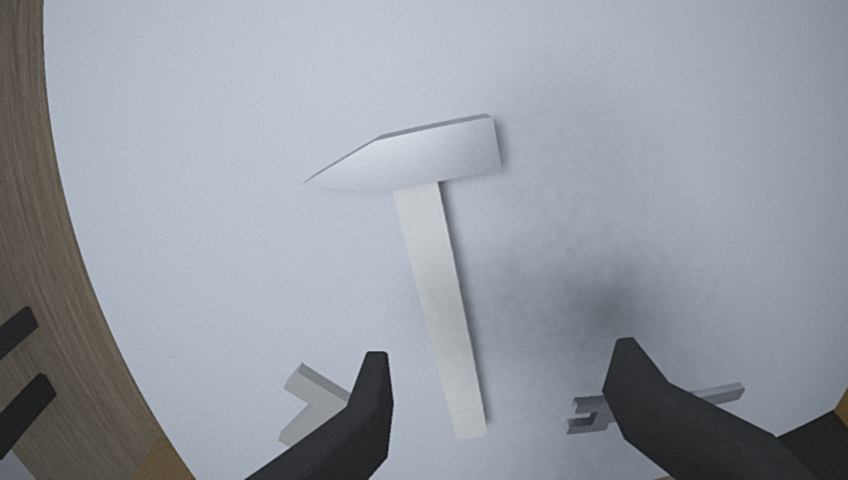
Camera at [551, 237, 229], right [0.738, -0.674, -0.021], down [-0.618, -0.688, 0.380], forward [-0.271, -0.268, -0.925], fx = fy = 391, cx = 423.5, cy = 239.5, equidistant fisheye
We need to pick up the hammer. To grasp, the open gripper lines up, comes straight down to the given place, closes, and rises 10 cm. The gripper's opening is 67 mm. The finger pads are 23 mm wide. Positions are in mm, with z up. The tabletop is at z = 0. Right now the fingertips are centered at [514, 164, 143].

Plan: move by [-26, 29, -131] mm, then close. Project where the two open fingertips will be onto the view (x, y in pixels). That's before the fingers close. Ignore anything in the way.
[347, 220] and [460, 216]

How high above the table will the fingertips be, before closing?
12 mm

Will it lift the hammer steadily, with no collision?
Yes.
